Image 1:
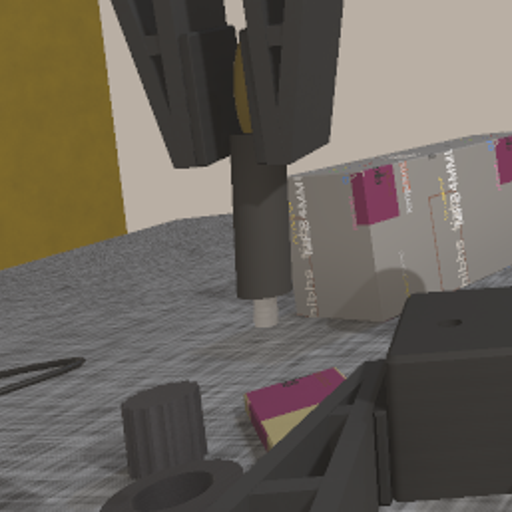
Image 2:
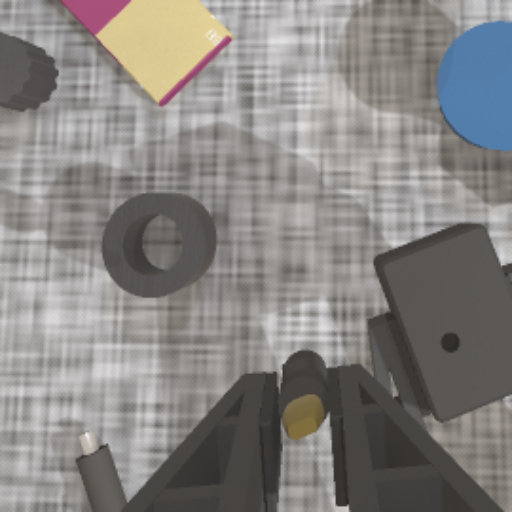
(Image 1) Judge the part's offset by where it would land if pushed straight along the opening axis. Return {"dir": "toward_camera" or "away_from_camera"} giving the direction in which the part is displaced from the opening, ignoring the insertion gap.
{"dir": "away_from_camera"}
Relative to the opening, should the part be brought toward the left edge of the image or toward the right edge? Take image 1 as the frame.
It should be brought toward the right edge.
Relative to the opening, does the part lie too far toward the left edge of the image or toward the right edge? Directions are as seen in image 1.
It lies too far toward the left edge.
